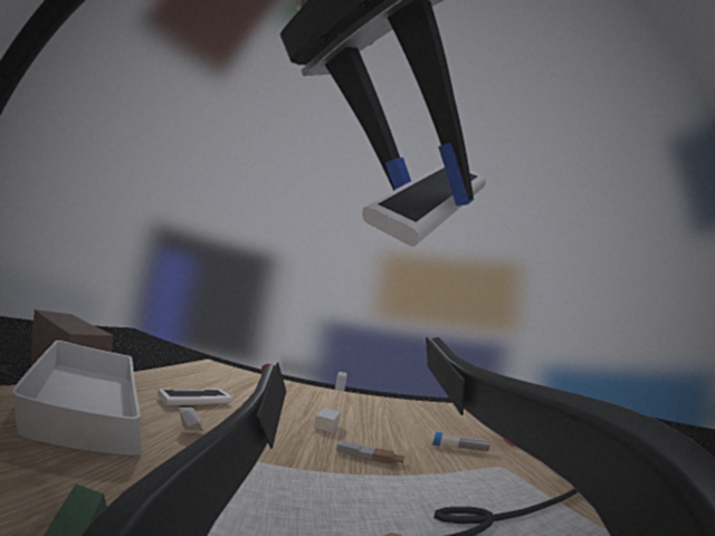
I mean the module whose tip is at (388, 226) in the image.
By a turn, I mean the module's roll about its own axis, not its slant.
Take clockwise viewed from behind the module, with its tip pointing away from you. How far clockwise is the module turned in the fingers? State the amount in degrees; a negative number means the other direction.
-31.4
